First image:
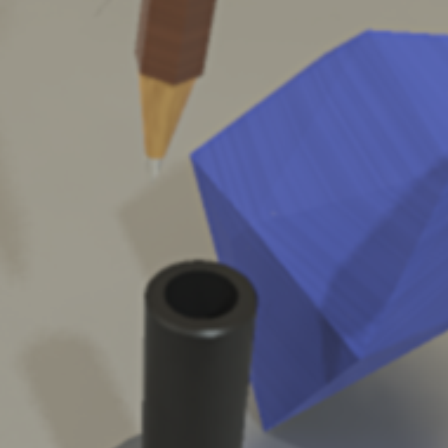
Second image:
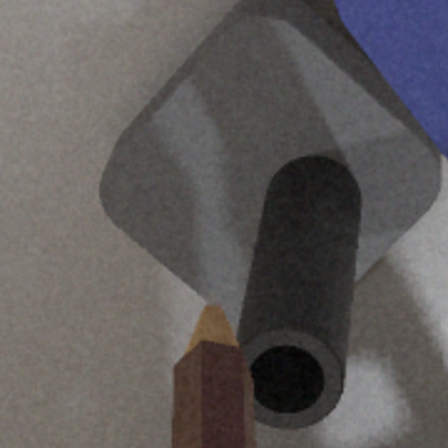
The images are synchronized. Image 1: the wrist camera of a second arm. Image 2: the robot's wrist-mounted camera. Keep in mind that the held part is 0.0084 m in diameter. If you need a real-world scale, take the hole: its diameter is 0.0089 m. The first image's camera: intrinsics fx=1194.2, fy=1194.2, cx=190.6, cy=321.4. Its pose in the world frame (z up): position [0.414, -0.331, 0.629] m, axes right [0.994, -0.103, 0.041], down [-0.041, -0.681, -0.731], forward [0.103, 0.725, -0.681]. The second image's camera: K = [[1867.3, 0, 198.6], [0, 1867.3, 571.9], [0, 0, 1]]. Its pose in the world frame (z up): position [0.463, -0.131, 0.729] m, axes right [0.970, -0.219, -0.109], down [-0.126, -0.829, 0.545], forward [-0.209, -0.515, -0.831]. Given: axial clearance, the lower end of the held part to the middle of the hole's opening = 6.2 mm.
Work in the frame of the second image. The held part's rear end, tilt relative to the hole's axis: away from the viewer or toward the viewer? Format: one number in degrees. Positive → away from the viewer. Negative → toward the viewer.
1.5
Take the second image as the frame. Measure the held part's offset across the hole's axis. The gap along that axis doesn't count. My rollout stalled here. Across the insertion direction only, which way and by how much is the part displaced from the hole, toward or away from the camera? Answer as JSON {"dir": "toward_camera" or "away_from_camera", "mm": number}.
{"dir": "toward_camera", "mm": 11.6}
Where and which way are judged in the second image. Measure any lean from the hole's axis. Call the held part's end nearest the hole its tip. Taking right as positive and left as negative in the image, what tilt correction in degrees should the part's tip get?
6.5°
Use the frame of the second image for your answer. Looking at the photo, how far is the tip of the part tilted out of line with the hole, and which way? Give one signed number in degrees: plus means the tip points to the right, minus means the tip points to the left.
-6.5°
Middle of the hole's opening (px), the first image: (201, 294)
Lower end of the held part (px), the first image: (150, 180)
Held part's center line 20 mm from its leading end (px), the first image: (172, 42)
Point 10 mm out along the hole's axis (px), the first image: (205, 228)
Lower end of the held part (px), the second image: (212, 296)
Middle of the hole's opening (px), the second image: (286, 379)
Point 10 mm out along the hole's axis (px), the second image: (280, 420)
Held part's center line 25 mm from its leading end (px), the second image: (213, 413)
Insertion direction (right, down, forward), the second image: [0.11, -0.54, 0.83]
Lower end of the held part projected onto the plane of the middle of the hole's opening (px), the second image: (218, 273)
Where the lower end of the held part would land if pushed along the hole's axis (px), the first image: (150, 220)
